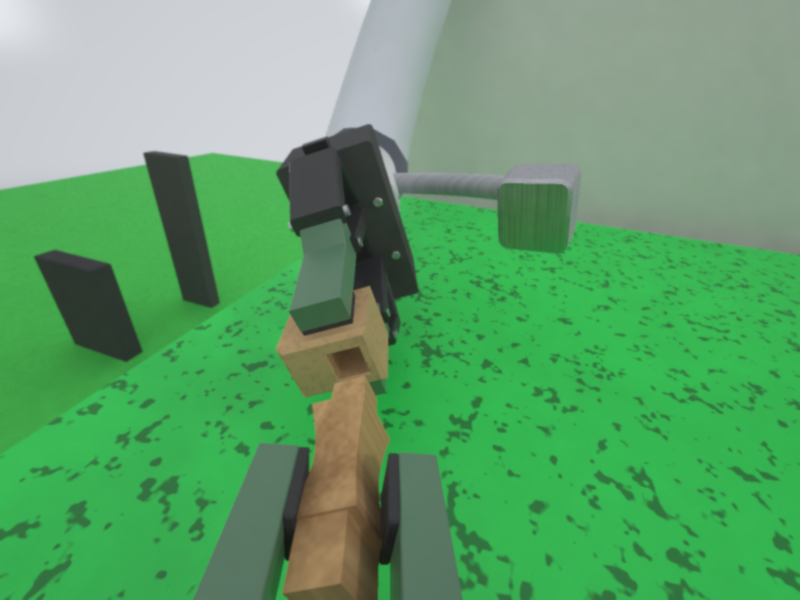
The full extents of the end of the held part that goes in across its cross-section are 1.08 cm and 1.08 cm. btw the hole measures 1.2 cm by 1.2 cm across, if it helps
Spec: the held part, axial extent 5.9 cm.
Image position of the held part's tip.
[356, 390]

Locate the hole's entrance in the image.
[348, 364]

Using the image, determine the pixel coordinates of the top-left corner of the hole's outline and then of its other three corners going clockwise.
[325, 355], [358, 347], [370, 372], [338, 380]

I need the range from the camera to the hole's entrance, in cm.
13.5 cm

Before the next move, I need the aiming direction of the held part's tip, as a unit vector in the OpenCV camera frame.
[-0.02, -0.52, 0.86]

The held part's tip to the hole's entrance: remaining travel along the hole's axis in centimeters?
1.09 cm

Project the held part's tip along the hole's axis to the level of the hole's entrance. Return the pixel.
[358, 368]

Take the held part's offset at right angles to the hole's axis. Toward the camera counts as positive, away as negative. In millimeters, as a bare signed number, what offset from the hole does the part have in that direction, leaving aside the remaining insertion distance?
-1.1

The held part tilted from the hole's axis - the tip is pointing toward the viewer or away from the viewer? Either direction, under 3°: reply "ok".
ok

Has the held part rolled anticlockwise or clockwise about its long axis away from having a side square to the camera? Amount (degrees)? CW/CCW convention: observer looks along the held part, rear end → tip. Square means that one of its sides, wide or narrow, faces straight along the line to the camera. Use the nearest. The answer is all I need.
anticlockwise, 26°

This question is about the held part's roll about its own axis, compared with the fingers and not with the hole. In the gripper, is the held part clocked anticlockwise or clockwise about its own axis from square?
anticlockwise

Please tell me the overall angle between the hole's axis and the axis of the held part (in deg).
0°
